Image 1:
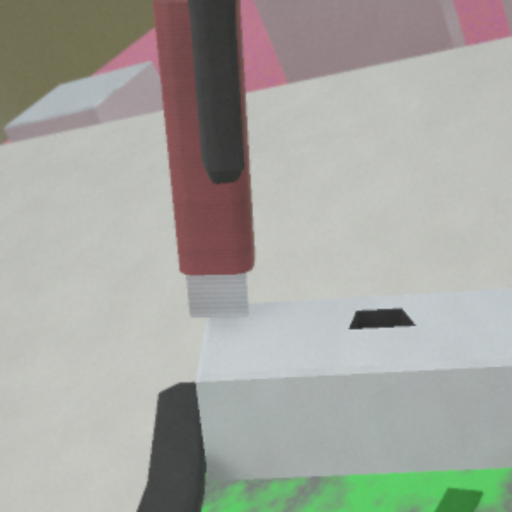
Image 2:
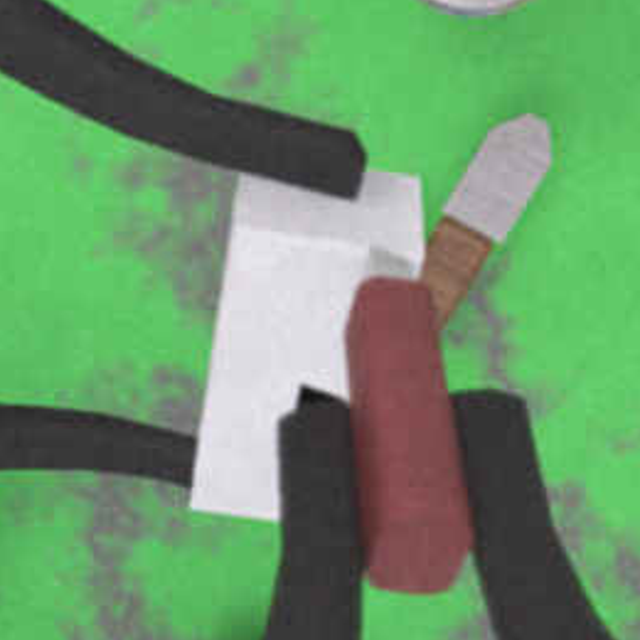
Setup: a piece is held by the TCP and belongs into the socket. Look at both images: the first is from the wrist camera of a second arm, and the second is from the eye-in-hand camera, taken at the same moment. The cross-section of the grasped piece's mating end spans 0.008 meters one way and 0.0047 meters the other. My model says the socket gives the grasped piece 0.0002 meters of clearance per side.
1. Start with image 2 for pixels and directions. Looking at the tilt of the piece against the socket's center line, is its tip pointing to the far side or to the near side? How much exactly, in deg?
Near side, 2°
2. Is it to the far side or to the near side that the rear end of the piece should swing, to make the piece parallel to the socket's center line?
Near side
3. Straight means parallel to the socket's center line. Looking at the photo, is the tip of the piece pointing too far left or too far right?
It's pointing too far left.
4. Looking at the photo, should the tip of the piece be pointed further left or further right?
It should be pointed further right.
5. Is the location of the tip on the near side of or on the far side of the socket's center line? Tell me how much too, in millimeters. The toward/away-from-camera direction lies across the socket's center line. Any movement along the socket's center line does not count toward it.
Near side, 20.5 mm
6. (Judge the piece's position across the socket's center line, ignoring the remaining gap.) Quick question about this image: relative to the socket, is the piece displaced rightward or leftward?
It's displaced rightward.
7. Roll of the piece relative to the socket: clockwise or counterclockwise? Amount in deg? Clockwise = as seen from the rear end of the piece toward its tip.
Clockwise, 3°
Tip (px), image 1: (221, 310)
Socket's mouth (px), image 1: (380, 318)
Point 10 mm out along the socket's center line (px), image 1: (380, 248)
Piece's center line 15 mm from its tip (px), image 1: (213, 203)
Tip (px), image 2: (382, 275)
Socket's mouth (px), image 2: (316, 414)
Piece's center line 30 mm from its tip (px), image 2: (408, 479)
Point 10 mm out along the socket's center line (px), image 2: (315, 473)
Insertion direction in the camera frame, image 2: [0.06, -0.69, 0.72]
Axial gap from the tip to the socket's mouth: 0.9 mm
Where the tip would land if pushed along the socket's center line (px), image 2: (382, 271)
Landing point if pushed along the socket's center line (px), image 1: (222, 315)
